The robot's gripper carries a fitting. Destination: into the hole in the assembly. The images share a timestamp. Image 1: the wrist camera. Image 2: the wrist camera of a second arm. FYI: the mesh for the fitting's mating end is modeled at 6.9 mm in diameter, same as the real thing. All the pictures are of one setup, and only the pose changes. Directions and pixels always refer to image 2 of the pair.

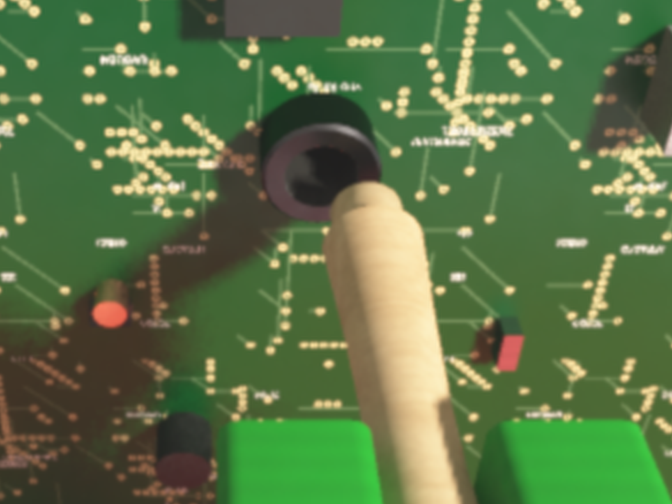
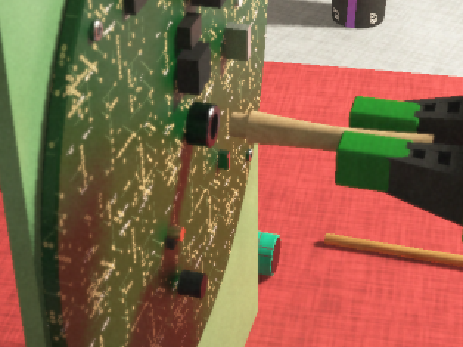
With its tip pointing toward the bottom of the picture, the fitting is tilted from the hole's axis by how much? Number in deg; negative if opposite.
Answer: 0

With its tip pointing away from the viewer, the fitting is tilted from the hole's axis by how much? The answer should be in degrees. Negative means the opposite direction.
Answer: 0

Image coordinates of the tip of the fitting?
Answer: (231, 124)

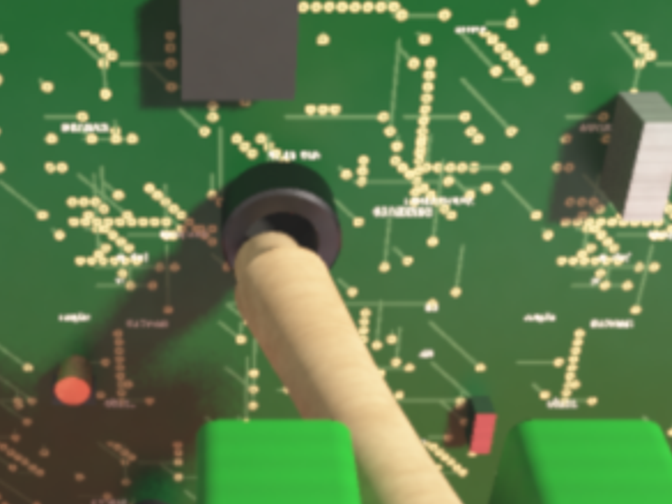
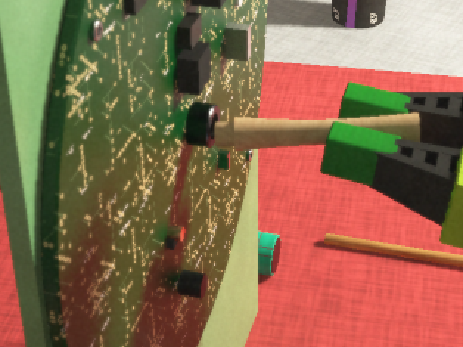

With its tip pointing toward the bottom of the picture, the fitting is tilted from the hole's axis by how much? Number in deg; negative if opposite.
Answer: 9

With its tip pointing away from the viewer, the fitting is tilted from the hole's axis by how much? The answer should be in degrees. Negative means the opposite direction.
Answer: -9

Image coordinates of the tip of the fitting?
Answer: (215, 134)
